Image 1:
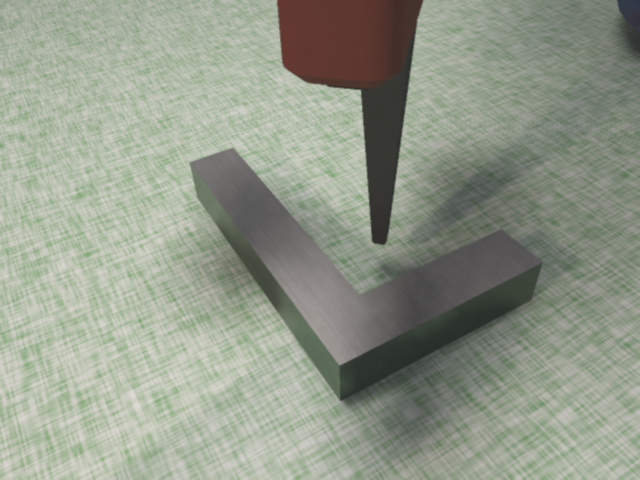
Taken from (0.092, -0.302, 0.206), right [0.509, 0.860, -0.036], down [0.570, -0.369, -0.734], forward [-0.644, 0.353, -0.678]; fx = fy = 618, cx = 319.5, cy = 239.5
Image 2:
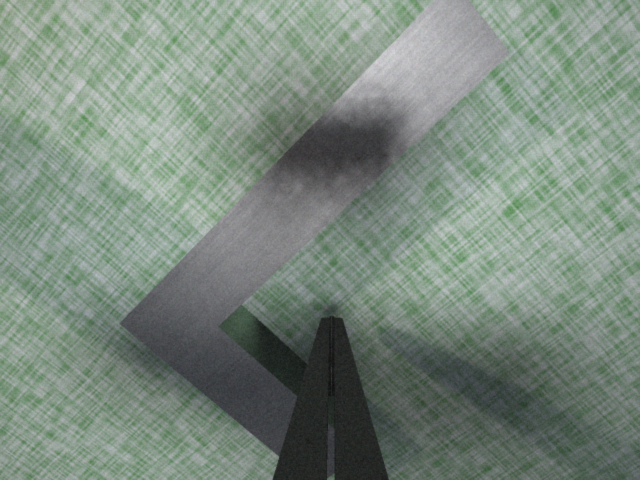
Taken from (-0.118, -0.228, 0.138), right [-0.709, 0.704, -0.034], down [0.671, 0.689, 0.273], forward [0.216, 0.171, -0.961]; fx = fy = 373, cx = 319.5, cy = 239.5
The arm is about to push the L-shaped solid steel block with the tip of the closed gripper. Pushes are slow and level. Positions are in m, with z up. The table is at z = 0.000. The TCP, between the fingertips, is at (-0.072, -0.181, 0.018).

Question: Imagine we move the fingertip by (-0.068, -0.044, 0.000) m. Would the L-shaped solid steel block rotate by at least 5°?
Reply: Yes

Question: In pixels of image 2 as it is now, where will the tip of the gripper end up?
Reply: (391, 87)

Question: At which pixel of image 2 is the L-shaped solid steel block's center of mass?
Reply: (287, 269)

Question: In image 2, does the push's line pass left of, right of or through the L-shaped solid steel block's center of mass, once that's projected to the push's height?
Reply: Right of it

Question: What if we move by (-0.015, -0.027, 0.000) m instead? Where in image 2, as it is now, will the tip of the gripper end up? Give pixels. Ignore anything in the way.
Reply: (306, 244)

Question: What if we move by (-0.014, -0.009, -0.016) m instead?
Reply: (342, 266)
